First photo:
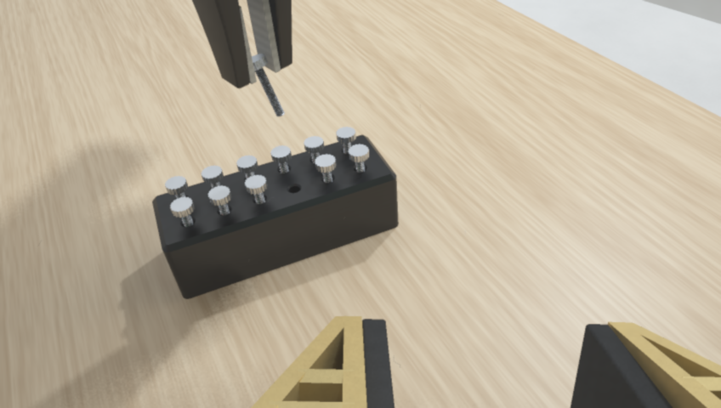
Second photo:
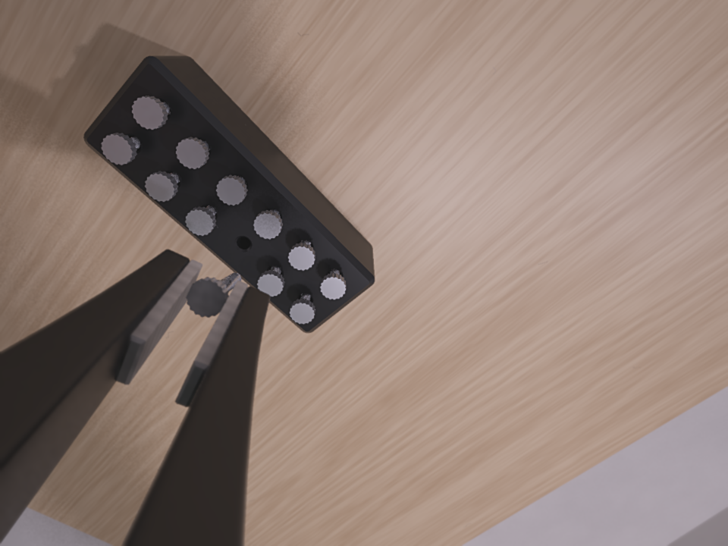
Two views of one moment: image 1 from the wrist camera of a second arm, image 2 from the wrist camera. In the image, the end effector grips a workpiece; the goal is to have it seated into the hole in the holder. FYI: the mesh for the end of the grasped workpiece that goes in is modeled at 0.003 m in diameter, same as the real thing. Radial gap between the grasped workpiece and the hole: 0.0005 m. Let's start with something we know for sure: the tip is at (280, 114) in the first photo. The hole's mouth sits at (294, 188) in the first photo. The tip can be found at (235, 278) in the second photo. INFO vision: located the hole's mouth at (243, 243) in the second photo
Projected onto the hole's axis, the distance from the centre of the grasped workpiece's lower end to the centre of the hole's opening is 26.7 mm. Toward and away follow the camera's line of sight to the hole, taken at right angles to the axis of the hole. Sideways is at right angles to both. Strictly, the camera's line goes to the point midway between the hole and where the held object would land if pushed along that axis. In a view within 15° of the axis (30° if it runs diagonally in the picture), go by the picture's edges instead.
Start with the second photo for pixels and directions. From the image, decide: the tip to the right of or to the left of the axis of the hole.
right
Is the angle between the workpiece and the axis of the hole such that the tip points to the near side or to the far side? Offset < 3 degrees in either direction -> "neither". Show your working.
Tip at (235, 278)
10 mm back along its center line: (222, 287)
If it were straight, that would be at (222, 301)
The difference has a component of 10.6 px to the near side
At about 4.11 px/mm, that's 10.6 / 4.11 = 2.6 mm
Its rear end leans asin(2.6 / 10) = 15° that way, so its tip points to the far side
Final answer: far side
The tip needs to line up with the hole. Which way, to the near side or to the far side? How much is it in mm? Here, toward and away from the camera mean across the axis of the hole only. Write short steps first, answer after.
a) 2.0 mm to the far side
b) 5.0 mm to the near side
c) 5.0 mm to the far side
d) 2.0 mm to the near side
The second photo: tip at (235, 278), hole at (243, 243)
The first photo: tip at (280, 114), hole at (294, 188)
Let g be the gap along the axis, d the offset away from the second photo's camera, and s the offset to the right in the second photo
s ≈ 2.7 mm
In the second photo it looks 7.7 mm out along the axis: 0.46 g + 0.89 d - 0.02 s = 7.7
In the first photo it looks 24.3 mm out along the axis: 0.78 g - 0.57 d + 0.27 s = 24.3
Solving: g = 26.6 mm, d = -5.0 mm
Final answer: c
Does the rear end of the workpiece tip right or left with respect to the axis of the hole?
left
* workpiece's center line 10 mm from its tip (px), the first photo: (267, 87)
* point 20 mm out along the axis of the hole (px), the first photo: (285, 141)
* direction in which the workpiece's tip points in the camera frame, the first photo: [0.34, 0.77, 0.53]
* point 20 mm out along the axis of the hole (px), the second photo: (223, 275)
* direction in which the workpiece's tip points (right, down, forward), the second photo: [-0.03, -0.17, 0.99]
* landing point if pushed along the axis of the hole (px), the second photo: (259, 235)
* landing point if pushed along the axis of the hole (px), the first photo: (293, 178)
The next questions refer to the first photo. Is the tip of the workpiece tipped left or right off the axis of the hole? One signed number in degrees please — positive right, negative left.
14
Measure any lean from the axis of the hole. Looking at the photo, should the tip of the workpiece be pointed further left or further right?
It should be pointed further left.
